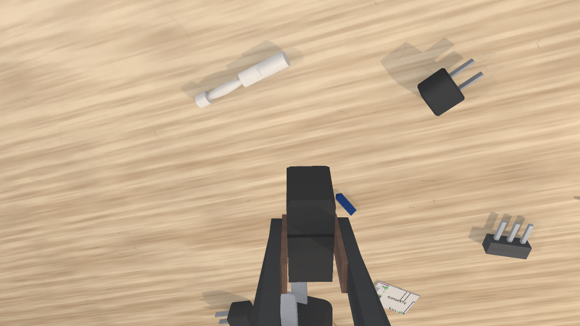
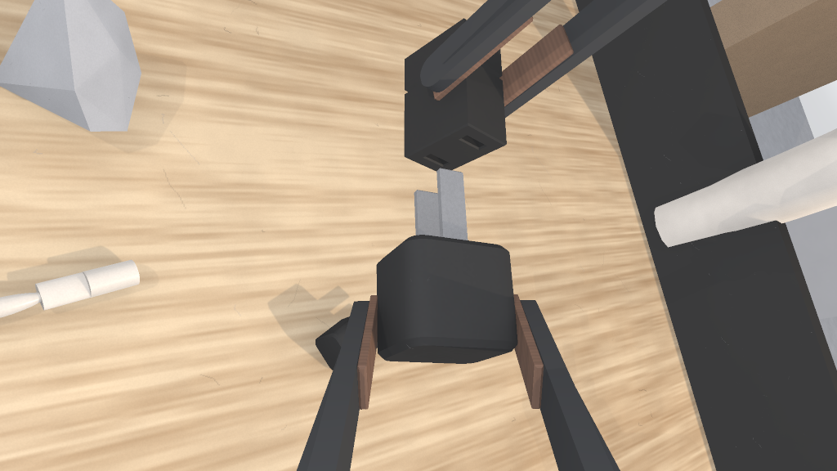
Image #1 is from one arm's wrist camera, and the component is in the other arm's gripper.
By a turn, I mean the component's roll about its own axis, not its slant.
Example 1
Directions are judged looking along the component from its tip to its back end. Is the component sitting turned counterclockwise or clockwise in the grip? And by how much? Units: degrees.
Counterclockwise, 26°
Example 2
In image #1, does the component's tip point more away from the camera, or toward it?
Toward
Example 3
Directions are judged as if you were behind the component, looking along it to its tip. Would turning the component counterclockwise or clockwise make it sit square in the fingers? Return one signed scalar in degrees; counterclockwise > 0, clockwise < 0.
26
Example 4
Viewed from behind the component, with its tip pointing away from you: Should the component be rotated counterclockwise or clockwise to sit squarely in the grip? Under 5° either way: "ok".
Counterclockwise
